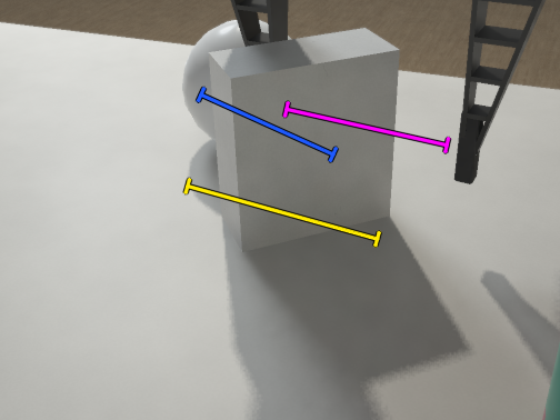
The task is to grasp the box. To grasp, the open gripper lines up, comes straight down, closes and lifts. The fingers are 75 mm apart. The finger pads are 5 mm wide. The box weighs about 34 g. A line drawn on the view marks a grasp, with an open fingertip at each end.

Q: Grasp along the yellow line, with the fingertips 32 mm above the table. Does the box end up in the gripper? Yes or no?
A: No
